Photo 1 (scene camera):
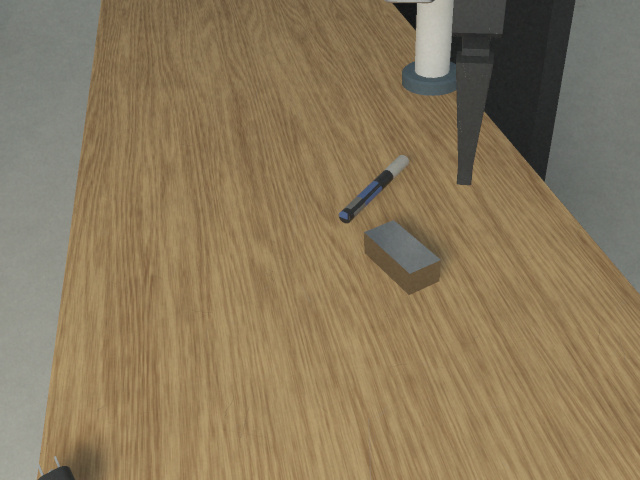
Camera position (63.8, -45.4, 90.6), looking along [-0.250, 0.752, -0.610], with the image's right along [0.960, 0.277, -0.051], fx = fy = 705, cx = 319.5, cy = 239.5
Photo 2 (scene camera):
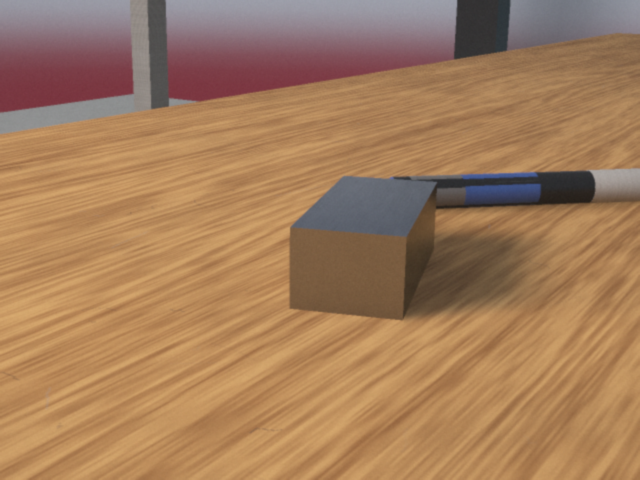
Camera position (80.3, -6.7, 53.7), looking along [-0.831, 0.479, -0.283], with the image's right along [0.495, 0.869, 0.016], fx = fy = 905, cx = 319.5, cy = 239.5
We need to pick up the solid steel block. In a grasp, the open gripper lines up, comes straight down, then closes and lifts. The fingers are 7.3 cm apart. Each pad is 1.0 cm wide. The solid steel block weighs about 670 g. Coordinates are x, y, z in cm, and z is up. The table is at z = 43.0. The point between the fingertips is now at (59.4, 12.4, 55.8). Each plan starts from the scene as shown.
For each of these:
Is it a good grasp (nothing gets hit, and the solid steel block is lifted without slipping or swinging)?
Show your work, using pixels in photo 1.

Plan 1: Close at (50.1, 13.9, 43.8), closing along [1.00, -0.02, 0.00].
Open fingertips: (340, 233) and (405, 242)
Their height above the table: 0.8 cm
Way in: a finger hits the solid steel block at (406, 230).
Answer: No.

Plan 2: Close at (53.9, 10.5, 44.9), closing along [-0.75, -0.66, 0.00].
Open fingertips: (370, 264) and (432, 242)
Their height above the table: 1.9 cm
Way in: clear.
The fingers overlap it by 0.9 cm from their tips.
Width at the pads: 3.8 cm
Once gripped, the pads press on it about 5° from head-on.
Weight: about 670 g
Center of mass: (401, 256), 0.2 cm horizontally from the middle of where it's gripped
The pads can hold that.
Answer: Yes.

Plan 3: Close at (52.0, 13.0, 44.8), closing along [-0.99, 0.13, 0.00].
Open fingertips: (356, 230) and (421, 244)
Their height above the table: 1.8 cm
Way in: clear.
The fingers overlap it by 1.0 cm from their tips.
They meet a corner or a slope.
That's too steep for friction to hold.
Answer: No.

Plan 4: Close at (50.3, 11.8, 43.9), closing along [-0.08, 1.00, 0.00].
Open fingertips: (364, 270) and (374, 228)
Their height above the table: 0.9 cm
Way in: clear.
The fingers overlap it by 1.9 cm from their tips.
They meet a corner or a slope.
That's too steep for friction to hold.
Answer: No.

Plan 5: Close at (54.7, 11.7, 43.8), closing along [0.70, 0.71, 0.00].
Open fingertips: (381, 267) and (439, 243)
Their height above the table: 0.8 cm
Way in: clear.
The fingers overlap it by 2.0 cm from their tips.
Width at the pads: 3.7 cm
Once gripped, the pads press on it head-on.
Weight: about 670 g
Center of mass: (401, 256), 0.1 cm horizontally from the middle of where it's gripped
The pads can hold that.
Answer: Yes.

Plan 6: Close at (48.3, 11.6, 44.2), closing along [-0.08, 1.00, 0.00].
Open fingertips: (345, 266) and (356, 224)
Their height above the table: 1.2 cm
Way in: clear.
Between the pads: nothing. They close 0.9 cm to the side of it.
Answer: No.

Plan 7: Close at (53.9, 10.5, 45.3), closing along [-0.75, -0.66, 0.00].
Open fingertips: (370, 261) and (432, 239)
Their height above the table: 2.3 cm
Way in: clear.
The fingers overlap it by 0.5 cm from their tips.
Width at the pads: 3.8 cm
Once gripped, the pads press on it about 5° from head-on.
Weight: about 670 g
Center of mass: (401, 256), 0.1 cm horizontally from the middle of where it's gripped
The pads can hold that.
Answer: Yes.

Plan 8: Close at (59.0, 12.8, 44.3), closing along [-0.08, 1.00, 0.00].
Open fingertips: (451, 273) and (455, 230)
Their height above the table: 1.3 cm
Way in: clear.
Between the pads: nothing. They close 0.7 cm to the side of it.
Answer: No.
